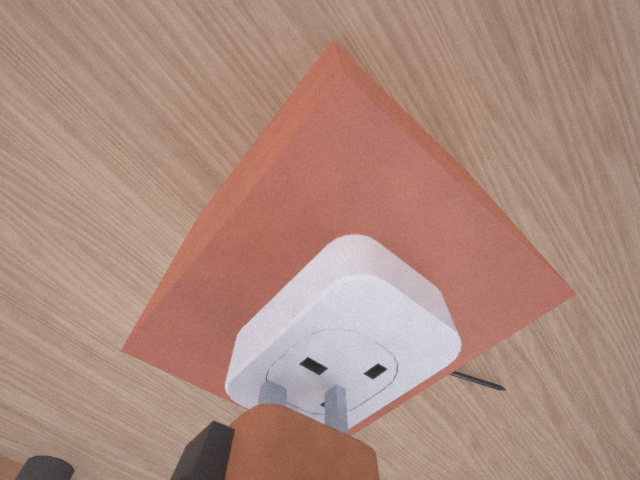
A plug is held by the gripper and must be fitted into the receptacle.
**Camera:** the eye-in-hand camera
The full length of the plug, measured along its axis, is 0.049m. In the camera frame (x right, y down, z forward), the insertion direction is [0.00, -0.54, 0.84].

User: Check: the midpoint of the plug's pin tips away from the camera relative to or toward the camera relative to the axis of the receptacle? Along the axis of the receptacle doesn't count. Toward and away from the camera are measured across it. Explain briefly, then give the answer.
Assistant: Tip at (292, 395), receptacle at (331, 376)
Gap along the axis ≈ 1.1 mm
Pushed straight in, it lands at (292, 392)
Its miss has a component of 16.9 px away from the camera
Scale that way ≈ 1.89 px/mm
Offset = 16.9 / 1.89 = 8.9 mm
Answer: Away

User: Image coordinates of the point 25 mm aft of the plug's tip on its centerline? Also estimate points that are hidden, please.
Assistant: (286, 473)

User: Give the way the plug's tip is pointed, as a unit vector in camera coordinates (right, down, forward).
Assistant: [0.00, -0.54, 0.84]

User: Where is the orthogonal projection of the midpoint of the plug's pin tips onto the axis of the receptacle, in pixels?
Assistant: (331, 378)

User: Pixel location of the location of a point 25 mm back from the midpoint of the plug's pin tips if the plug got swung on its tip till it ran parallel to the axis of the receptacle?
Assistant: (286, 473)
